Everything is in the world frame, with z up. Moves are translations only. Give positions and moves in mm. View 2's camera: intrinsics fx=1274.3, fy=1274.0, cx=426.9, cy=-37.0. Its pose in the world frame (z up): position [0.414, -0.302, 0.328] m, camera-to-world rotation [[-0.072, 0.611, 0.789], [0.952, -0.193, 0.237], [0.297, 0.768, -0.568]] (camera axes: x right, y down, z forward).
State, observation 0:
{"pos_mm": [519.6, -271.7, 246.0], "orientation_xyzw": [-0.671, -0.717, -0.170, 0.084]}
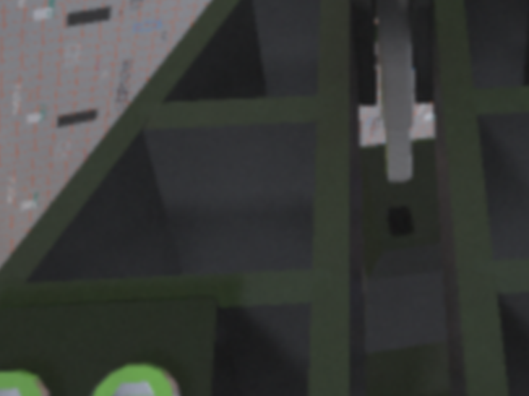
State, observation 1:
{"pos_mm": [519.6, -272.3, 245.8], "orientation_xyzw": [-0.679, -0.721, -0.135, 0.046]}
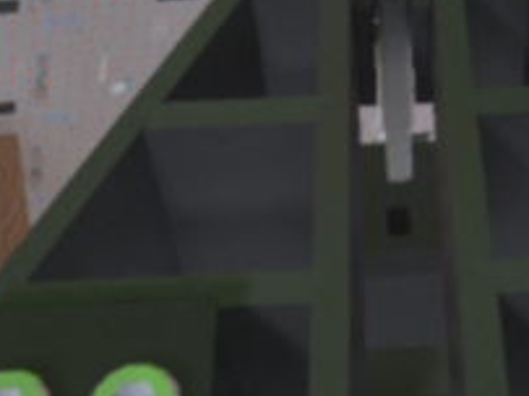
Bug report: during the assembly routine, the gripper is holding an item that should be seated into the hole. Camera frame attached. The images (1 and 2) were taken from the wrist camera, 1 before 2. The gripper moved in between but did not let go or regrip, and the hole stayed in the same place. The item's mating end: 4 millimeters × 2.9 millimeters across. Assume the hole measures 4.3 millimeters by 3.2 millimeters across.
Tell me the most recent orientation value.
[-0.679, -0.721, -0.135, 0.046]
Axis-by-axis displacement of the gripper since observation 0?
[0.0, -0.6, -0.2]
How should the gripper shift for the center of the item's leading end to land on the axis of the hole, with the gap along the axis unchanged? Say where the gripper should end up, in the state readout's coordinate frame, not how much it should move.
[519.4, -272.7, 247.8]
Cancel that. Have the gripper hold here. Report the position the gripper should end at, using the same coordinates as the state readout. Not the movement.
[519.6, -272.3, 245.8]
